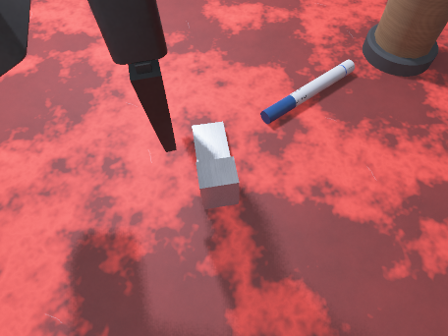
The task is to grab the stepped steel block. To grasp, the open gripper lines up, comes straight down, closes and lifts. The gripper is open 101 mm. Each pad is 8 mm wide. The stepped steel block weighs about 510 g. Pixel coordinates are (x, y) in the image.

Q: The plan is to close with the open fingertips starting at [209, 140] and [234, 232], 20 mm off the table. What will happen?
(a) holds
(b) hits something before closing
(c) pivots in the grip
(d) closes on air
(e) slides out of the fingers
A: a
